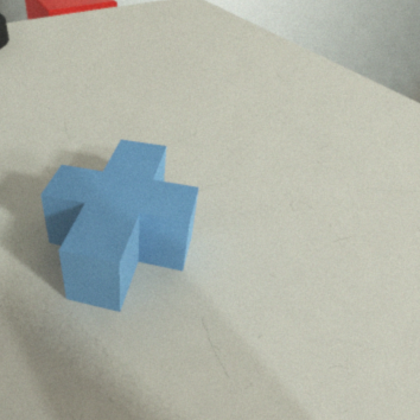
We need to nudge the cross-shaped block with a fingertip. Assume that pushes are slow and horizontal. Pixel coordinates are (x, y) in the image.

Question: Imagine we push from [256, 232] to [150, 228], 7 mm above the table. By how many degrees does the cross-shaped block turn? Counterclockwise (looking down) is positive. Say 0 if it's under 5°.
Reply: 0
